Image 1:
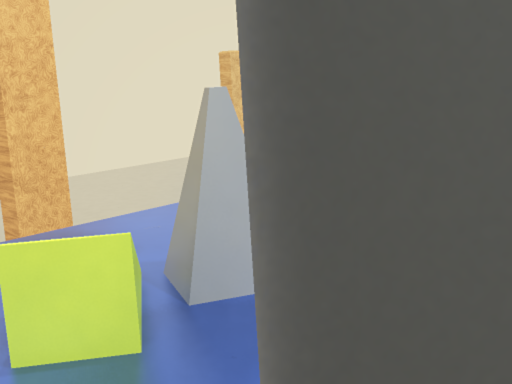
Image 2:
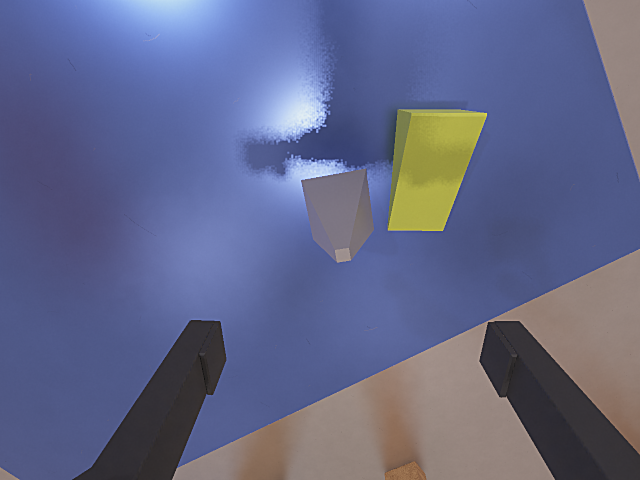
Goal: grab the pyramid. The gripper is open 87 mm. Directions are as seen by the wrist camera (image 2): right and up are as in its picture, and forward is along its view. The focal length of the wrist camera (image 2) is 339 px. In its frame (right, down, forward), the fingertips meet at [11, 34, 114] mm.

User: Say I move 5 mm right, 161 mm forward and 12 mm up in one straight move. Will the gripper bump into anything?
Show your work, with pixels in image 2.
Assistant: Path of the gripper's tip: [352, 340] to [339, 267]
Height above the table: 195 mm to 43 mm
Nothing is in the way.
Answer: No
